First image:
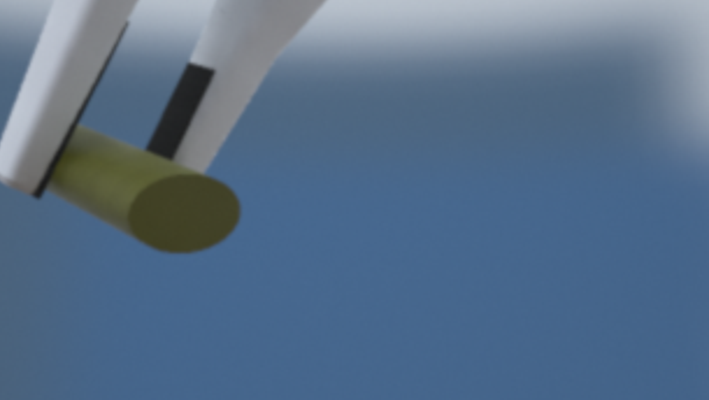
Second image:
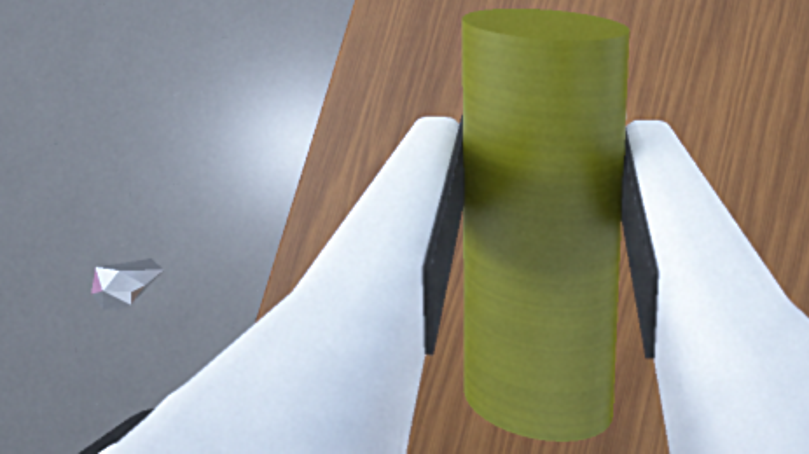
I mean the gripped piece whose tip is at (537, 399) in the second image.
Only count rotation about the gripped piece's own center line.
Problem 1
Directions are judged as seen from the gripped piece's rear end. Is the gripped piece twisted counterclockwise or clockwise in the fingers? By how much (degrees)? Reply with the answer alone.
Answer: clockwise, 19°
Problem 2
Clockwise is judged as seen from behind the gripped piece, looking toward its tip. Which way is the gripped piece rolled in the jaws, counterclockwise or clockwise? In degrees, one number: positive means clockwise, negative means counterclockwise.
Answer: +19
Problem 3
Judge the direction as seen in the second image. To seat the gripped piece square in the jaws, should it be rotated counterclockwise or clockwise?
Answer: counterclockwise
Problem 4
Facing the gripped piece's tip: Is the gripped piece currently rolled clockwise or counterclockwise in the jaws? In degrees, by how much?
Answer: counterclockwise, 19°
